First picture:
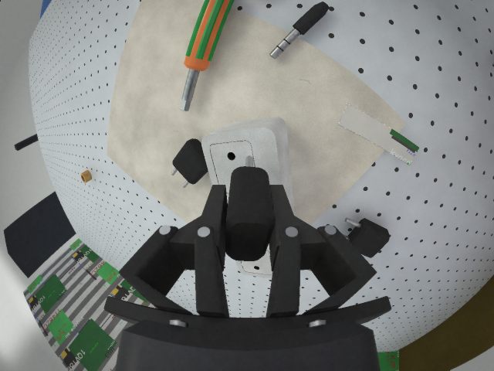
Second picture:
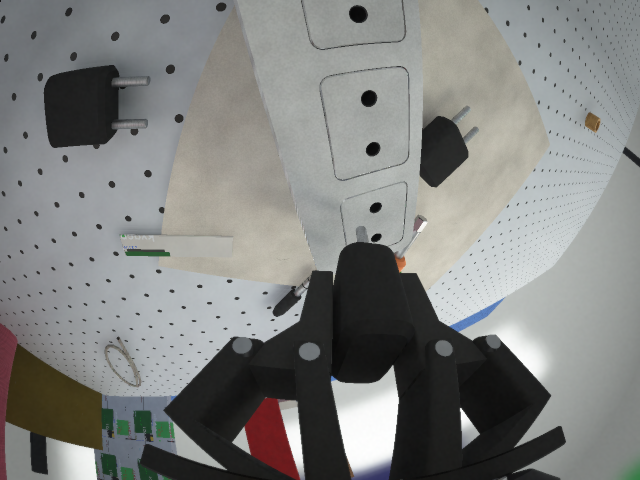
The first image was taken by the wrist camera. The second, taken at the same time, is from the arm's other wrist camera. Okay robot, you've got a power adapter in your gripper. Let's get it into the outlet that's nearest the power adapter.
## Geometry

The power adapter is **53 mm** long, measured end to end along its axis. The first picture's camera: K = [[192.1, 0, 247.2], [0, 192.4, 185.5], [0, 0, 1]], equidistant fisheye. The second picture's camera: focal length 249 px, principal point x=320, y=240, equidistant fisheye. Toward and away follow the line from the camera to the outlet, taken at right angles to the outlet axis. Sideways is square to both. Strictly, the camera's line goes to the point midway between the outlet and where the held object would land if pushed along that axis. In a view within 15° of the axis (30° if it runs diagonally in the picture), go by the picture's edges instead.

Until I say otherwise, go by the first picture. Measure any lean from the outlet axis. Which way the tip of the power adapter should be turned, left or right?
It should be turned to the right.
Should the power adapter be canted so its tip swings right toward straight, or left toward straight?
Right
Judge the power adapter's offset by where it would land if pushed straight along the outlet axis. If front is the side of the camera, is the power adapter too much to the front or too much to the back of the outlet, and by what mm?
Too much to the front, 10.9 mm.
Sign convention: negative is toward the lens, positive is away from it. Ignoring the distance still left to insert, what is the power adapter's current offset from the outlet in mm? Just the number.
-10.9
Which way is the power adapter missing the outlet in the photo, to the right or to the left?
It's missing it to the right.
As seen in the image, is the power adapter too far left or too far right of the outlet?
Too far right
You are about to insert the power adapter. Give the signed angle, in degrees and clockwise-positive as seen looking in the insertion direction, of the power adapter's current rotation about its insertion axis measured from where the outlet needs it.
+18.0°
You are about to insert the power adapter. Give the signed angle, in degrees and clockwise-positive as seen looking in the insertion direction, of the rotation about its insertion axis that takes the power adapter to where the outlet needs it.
-18.0°
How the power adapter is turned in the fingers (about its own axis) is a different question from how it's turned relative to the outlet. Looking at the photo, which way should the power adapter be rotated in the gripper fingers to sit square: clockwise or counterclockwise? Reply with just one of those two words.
counterclockwise
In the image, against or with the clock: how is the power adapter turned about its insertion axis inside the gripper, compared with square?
with the clock
